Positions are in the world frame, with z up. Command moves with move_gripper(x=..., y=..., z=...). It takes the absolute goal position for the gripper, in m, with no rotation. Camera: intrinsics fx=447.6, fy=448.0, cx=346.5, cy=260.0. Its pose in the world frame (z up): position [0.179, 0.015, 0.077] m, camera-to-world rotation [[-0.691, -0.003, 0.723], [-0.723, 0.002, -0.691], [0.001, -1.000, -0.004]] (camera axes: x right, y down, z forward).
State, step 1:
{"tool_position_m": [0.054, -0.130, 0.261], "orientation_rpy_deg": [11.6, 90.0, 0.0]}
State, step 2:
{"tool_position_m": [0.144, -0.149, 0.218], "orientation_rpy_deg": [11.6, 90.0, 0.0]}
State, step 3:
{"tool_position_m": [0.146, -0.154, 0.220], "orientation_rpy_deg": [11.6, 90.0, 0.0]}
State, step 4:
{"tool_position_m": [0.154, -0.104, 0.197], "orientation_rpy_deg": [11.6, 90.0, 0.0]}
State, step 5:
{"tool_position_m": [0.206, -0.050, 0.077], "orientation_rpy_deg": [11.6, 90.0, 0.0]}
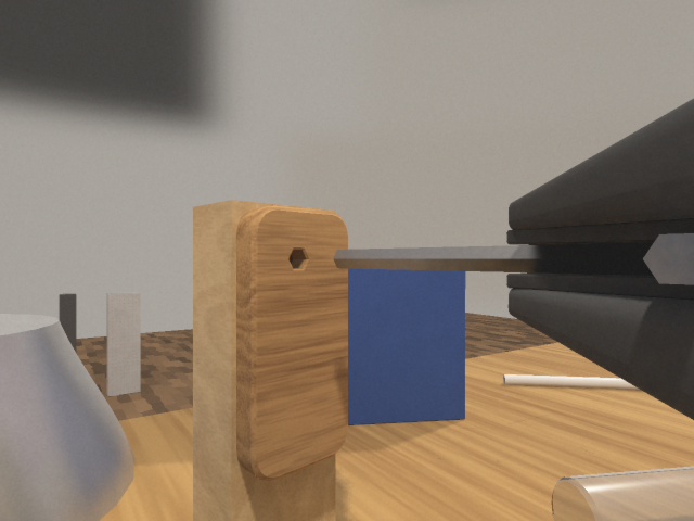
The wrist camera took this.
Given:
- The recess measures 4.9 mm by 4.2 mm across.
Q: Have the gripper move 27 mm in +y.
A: move_gripper(x=0.206, y=-0.023, z=0.077)
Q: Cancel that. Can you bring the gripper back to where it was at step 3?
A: move_gripper(x=0.146, y=-0.154, z=0.220)
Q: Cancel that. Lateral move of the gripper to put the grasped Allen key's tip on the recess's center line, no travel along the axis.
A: move_gripper(x=0.206, y=-0.047, z=0.077)
